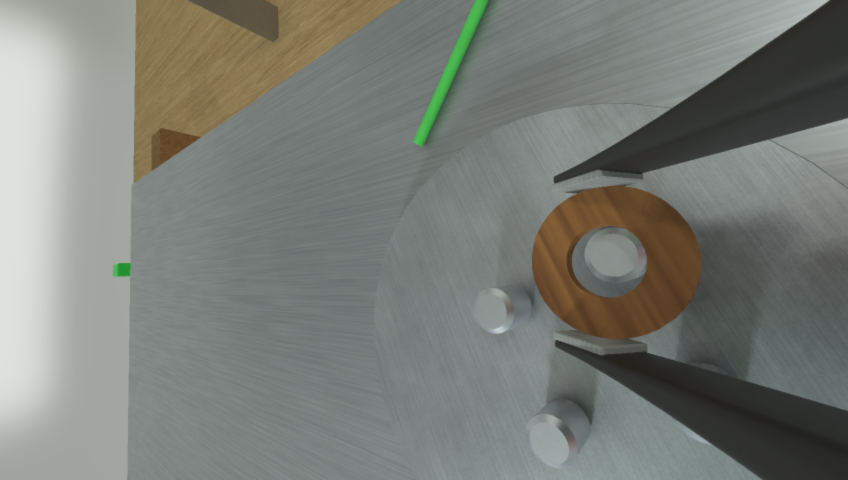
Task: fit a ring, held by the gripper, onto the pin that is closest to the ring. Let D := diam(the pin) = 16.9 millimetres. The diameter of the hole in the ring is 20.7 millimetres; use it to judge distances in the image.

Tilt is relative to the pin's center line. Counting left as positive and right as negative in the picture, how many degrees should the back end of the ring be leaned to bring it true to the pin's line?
-3.1°
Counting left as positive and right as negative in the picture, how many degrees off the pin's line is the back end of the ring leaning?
3.1°
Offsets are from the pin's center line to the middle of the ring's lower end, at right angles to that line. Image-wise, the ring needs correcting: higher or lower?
Higher
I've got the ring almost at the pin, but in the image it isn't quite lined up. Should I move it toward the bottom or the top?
top
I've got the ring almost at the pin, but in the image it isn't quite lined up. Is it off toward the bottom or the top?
bottom
